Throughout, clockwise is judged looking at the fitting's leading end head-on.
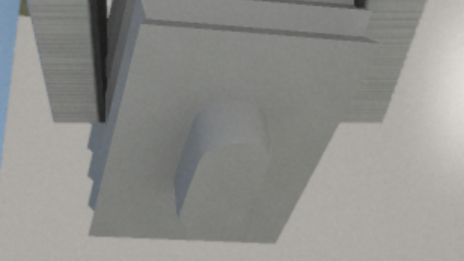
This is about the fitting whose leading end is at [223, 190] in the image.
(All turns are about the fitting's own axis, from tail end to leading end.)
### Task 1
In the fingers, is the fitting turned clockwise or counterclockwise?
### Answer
clockwise

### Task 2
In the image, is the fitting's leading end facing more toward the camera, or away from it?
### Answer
toward
